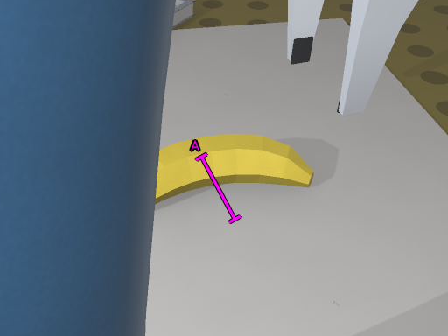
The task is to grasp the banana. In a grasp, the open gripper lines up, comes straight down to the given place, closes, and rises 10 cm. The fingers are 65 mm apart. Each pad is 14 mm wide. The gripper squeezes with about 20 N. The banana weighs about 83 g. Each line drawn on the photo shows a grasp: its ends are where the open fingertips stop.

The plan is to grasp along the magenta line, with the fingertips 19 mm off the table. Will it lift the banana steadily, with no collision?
No.
